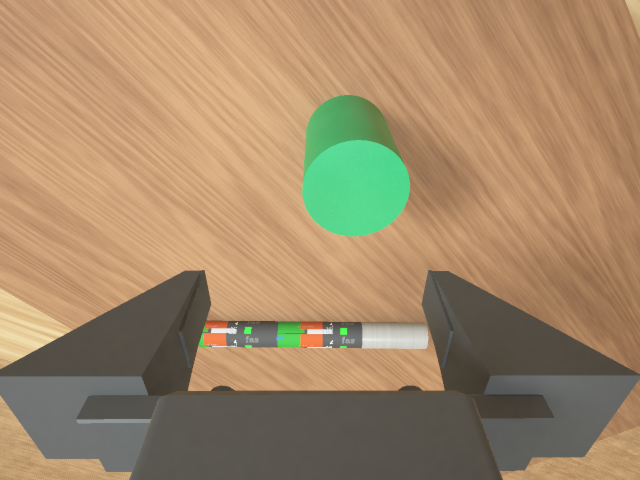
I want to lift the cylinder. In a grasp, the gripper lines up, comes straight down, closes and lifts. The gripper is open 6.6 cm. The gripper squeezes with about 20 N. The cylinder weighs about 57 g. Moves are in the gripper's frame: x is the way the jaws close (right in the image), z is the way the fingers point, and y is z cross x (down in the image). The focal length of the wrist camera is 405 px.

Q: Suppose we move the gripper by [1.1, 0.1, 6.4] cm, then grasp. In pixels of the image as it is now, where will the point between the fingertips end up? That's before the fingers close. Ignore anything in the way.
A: [342, 192]

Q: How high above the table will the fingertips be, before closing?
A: 2.6 cm

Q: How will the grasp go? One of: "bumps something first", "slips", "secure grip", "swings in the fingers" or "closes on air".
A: secure grip

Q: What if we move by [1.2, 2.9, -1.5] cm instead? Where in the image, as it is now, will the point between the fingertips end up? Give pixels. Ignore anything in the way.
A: [354, 388]

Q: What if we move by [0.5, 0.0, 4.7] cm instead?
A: [329, 209]

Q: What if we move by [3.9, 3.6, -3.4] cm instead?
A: [450, 459]

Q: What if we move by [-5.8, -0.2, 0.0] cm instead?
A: [124, 282]

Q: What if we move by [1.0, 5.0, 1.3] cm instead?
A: [342, 359]

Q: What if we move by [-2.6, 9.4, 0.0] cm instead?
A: [257, 451]

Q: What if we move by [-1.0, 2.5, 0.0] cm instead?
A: [288, 343]
